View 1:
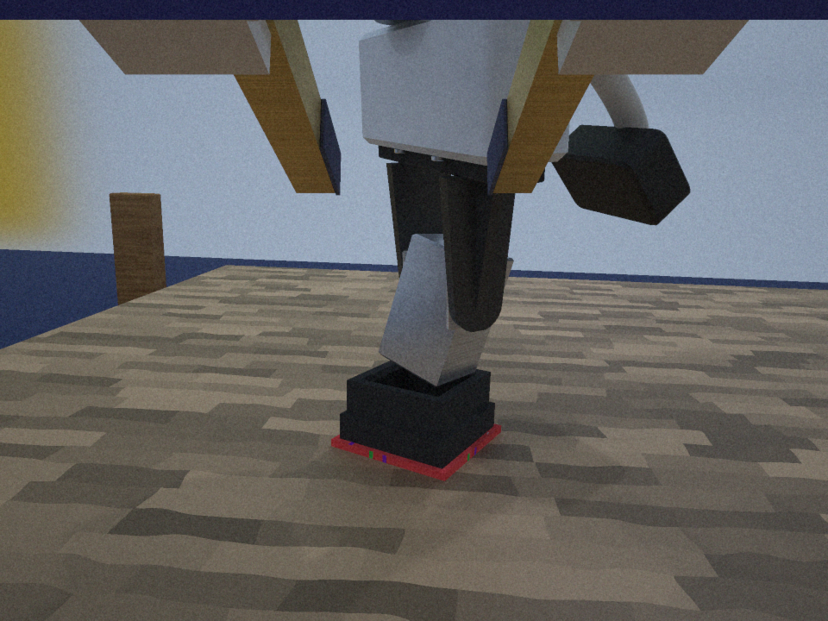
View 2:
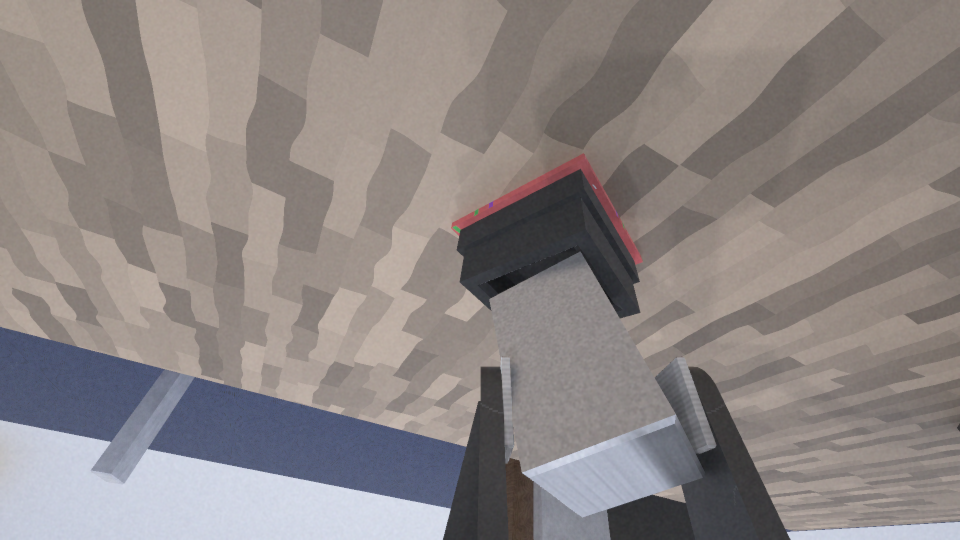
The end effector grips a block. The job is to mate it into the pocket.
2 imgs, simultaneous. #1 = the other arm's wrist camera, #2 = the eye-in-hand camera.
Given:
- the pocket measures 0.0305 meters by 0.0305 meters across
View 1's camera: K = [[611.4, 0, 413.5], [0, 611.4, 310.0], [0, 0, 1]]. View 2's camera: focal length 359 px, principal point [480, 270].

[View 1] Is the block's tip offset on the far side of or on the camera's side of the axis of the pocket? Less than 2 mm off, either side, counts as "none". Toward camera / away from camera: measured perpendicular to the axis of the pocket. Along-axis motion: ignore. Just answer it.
none
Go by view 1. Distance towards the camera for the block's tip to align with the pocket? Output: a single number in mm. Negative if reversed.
1.0
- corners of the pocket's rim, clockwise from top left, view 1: [368, 378], [408, 360], [471, 372], [435, 394]
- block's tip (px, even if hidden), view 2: [553, 304]
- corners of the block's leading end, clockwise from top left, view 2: [493, 297], [577, 253], [608, 311], [533, 346]
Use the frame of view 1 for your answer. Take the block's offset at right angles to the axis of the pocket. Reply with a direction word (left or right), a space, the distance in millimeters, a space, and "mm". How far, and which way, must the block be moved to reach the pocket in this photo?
left 2.3 mm
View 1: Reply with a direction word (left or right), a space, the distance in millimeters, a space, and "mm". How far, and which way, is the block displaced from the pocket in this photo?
right 2.3 mm
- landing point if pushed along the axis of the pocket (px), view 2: [552, 292]
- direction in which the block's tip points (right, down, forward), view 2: [-0.10, -0.60, 0.80]
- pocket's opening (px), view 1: [421, 375]
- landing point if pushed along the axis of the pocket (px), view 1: [426, 375]
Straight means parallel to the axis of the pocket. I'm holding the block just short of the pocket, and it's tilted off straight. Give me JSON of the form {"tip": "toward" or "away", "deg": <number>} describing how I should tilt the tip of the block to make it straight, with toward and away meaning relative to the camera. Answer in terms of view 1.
{"tip": "toward", "deg": 6}
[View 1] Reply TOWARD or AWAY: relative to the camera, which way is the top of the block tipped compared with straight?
TOWARD
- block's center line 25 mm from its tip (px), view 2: [579, 370]
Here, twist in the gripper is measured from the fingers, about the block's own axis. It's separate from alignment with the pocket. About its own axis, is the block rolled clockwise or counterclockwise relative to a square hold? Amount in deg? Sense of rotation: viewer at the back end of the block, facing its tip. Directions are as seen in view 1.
31° counterclockwise
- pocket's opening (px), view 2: [551, 297]
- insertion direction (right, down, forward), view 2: [0.09, -0.74, 0.67]
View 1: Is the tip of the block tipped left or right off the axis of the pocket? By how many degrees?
15° left
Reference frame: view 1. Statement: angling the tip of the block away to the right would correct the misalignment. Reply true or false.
true
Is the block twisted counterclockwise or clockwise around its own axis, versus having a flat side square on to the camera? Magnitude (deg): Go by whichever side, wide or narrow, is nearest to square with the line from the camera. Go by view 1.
28° clockwise
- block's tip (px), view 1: [427, 364]
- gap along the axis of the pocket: 4.6 mm
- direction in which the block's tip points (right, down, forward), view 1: [-0.28, 0.91, 0.31]
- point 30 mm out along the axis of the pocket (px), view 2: [556, 385]
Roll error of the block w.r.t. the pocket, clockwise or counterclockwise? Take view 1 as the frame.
clockwise
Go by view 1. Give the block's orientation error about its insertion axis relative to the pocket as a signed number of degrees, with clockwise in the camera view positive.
5°
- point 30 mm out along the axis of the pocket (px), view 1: [423, 303]
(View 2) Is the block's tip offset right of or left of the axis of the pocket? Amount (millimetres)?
0.5 mm right
